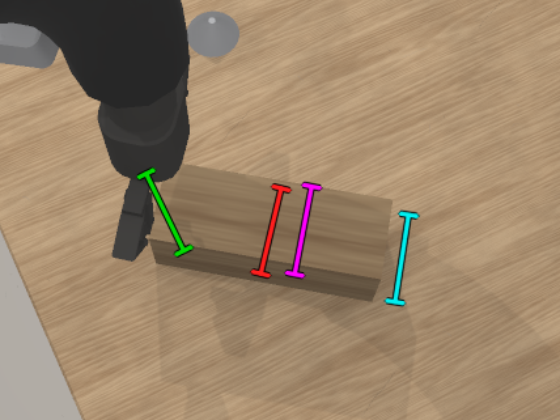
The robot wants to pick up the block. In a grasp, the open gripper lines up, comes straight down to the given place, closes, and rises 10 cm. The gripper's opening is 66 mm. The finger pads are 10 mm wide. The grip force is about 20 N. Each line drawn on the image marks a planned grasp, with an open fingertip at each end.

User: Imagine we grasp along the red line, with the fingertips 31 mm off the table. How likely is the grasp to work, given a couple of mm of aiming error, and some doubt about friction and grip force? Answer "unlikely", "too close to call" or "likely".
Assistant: likely
